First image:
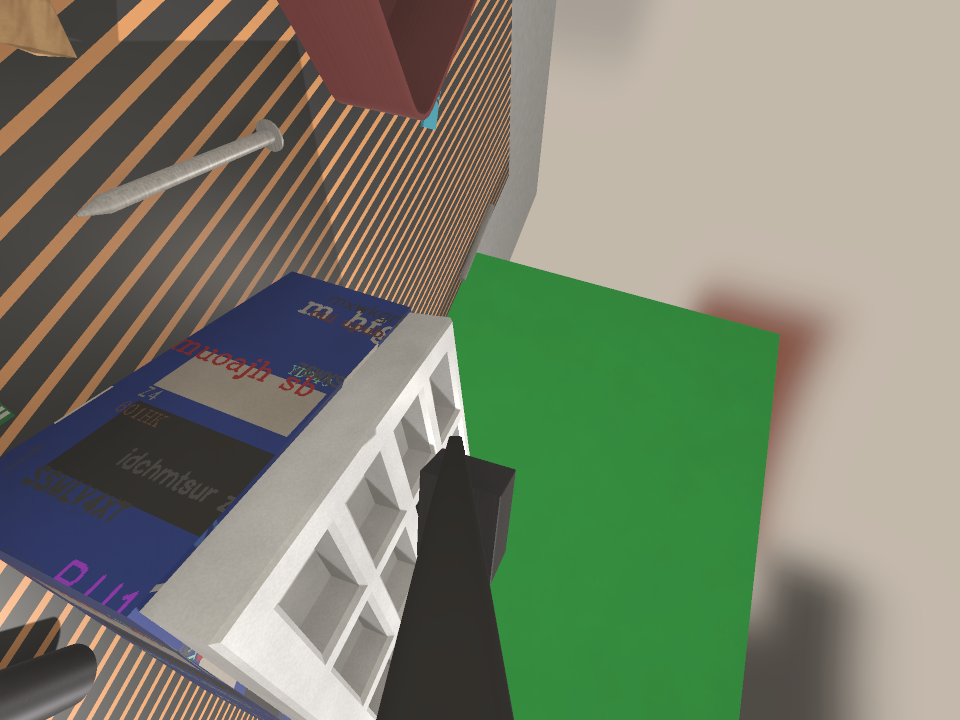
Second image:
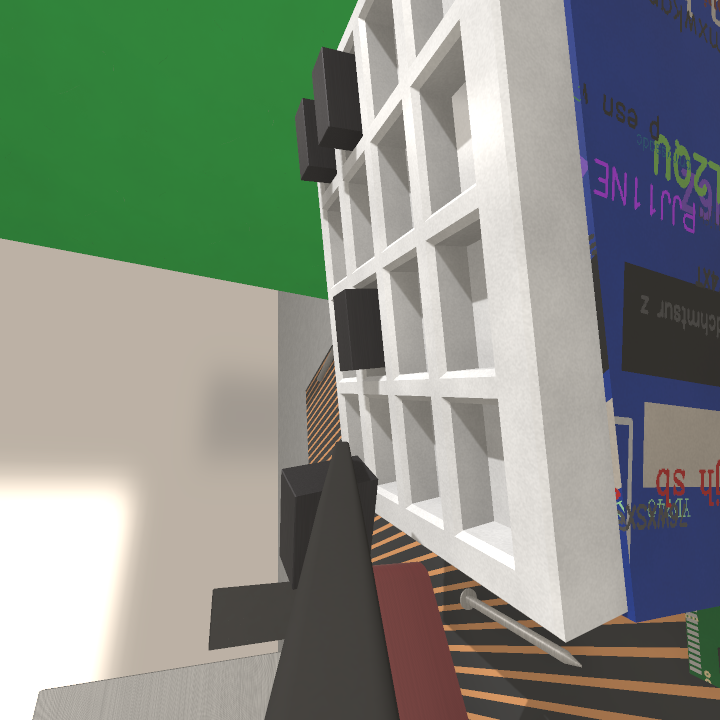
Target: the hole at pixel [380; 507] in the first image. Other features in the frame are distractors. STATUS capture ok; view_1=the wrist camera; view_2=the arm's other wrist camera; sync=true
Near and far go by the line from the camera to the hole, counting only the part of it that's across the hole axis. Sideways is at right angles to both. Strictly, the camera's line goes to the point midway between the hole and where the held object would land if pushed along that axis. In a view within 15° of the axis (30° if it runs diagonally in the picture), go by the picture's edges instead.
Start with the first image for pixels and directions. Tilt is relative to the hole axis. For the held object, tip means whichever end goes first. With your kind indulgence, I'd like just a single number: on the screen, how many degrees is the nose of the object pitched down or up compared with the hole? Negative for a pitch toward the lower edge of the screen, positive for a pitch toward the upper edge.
+3°
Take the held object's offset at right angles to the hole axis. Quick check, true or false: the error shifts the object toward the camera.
True
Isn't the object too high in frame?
Yes
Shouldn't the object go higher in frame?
No
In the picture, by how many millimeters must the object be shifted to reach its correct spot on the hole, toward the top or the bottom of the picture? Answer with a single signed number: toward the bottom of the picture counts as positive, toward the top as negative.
+6.5 mm
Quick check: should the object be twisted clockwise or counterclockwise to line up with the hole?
counterclockwise
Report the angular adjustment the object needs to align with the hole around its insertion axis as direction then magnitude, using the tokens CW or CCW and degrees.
CCW 21
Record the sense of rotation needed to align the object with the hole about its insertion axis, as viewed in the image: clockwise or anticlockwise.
anticlockwise
